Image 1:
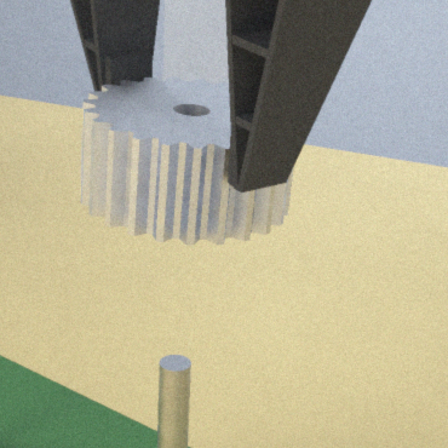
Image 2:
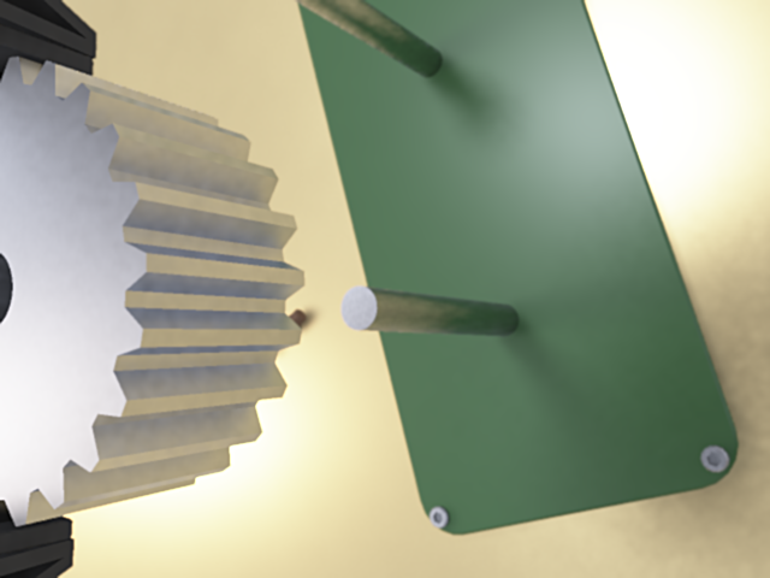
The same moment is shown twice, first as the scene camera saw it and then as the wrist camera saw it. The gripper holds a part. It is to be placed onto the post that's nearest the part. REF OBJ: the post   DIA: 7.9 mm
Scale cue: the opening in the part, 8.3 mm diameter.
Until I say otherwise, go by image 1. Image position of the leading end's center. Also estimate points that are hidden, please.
(184, 200)
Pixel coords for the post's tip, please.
(175, 362)
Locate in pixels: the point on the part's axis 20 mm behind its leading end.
(191, 117)
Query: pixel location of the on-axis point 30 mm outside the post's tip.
(178, 254)
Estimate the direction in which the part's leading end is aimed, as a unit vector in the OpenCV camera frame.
[-0.10, 0.88, 0.46]
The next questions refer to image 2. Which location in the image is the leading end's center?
(157, 298)
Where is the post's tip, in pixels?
(358, 308)
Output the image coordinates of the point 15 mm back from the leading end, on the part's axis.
(50, 292)
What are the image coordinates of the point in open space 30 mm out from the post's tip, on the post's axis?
(235, 297)
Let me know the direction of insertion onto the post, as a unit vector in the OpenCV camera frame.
[0.56, 0.06, 0.83]
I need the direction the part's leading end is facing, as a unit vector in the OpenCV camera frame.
[0.53, 0.04, 0.85]
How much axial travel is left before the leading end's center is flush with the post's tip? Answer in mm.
44.2 mm
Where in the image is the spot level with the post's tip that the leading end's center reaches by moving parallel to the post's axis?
(360, 313)
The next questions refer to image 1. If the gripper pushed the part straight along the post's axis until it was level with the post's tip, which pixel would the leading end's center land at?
(179, 363)
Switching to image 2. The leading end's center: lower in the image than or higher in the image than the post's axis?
Lower
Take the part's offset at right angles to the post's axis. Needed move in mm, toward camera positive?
-0.6 mm
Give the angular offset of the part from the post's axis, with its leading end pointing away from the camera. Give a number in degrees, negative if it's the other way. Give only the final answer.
2
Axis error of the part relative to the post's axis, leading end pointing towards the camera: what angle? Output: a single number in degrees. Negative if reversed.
-2
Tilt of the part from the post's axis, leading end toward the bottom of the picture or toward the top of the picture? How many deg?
Up, 1°
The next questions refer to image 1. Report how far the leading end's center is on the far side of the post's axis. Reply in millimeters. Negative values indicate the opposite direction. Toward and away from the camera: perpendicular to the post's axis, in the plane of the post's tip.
-0.5
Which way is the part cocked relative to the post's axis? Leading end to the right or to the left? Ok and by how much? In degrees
Left, 2°
